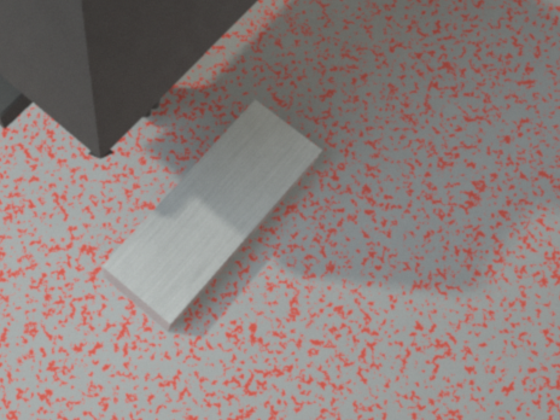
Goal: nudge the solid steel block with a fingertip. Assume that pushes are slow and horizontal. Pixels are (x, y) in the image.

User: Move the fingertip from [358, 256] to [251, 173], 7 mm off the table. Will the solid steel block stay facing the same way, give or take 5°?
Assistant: No.
